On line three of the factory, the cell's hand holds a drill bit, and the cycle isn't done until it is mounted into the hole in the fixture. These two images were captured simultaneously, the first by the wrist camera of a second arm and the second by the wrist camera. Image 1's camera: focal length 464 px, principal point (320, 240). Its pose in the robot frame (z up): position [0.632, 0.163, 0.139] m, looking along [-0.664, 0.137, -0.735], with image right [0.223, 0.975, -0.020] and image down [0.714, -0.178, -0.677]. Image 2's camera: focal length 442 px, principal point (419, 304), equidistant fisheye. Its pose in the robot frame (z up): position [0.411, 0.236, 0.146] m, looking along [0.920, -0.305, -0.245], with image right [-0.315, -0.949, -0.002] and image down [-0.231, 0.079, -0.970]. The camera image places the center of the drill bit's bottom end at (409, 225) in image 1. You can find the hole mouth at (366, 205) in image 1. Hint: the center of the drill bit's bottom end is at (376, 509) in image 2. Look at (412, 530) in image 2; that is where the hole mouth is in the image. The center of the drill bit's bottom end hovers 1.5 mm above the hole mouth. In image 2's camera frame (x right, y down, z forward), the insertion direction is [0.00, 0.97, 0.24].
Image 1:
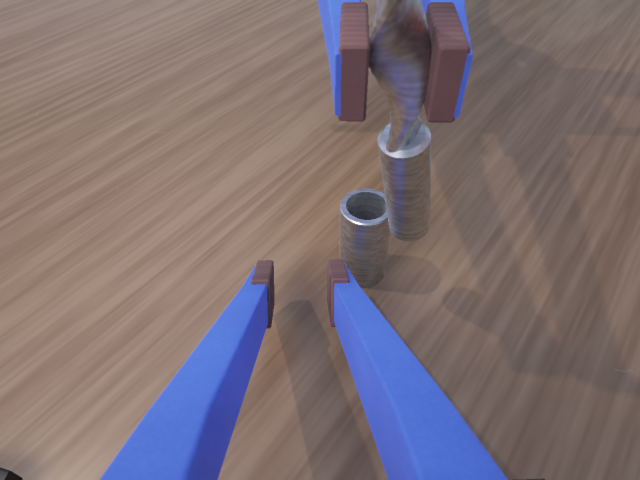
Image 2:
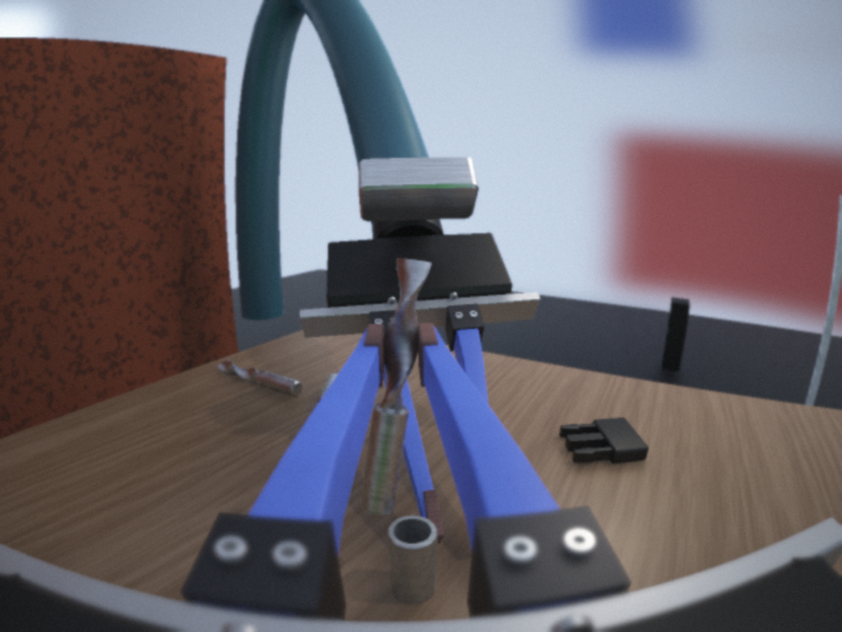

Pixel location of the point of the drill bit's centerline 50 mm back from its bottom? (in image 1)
(402, 108)
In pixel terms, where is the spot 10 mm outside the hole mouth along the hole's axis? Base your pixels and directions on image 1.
(368, 182)
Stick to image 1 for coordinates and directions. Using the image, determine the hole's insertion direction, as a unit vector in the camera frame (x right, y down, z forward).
[0.02, 0.68, 0.74]
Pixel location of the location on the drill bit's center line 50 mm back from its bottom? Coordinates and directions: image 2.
(395, 382)
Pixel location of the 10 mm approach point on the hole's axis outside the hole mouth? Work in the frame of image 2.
(412, 510)
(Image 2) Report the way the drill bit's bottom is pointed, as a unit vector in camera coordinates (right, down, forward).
[-0.15, 0.99, 0.02]
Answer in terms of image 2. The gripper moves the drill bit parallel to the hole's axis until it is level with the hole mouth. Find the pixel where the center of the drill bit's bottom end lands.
(376, 512)
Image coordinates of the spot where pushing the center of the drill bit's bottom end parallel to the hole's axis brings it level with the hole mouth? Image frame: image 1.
(408, 229)
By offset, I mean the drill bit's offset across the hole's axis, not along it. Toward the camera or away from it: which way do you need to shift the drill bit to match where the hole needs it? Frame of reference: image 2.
Toward
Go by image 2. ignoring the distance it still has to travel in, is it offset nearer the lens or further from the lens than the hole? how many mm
further from the lens, 10.9 mm
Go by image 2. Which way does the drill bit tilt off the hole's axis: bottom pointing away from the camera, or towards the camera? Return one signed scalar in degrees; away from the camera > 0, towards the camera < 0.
-12
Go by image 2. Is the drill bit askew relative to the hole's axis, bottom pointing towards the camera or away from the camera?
Towards
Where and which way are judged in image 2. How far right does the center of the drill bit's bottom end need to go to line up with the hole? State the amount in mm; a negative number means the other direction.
12.7
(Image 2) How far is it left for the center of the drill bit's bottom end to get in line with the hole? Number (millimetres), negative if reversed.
-12.7
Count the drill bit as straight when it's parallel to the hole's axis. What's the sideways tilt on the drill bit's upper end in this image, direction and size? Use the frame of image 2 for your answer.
Right, 10°
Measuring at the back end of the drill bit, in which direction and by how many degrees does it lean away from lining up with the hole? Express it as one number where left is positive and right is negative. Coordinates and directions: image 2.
-10°
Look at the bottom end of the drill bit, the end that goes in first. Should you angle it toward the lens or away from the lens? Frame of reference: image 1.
toward
